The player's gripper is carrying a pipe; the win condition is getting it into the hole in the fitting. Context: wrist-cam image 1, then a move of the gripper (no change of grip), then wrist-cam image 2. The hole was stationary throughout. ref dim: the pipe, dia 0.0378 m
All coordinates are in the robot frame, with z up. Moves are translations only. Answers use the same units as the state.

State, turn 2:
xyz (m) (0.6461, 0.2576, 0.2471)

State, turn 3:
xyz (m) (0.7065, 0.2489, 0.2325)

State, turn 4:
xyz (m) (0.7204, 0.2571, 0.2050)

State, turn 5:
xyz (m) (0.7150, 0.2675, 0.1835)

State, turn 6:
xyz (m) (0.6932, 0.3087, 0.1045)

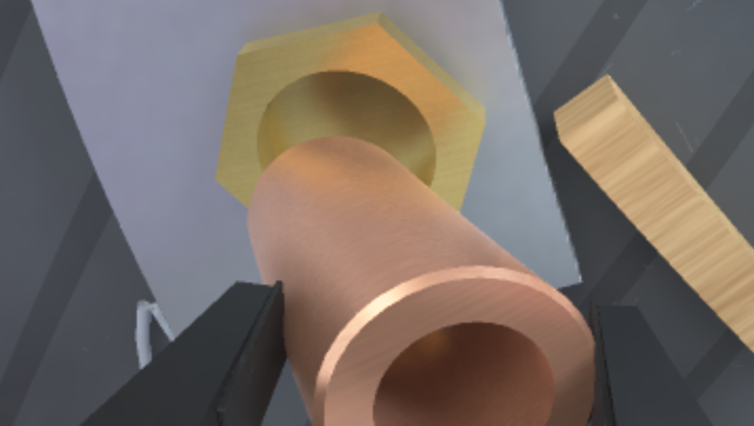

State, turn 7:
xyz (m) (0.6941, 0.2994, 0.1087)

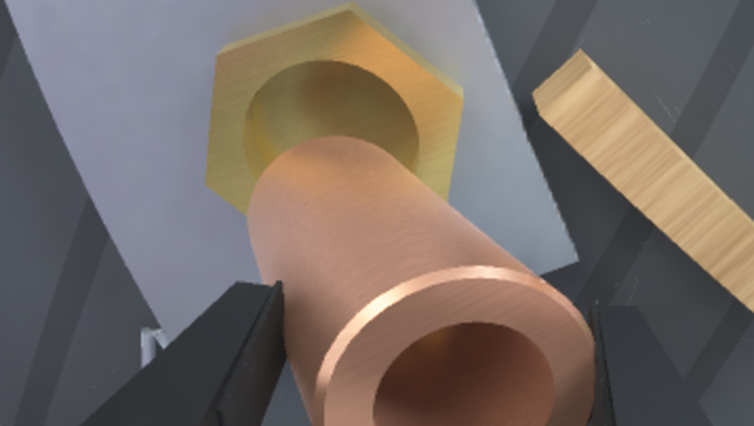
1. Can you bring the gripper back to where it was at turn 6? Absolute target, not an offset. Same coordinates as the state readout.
(0.6932, 0.3087, 0.1045)
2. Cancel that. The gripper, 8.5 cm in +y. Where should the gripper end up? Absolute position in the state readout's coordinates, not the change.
(0.6941, 0.3844, 0.1087)
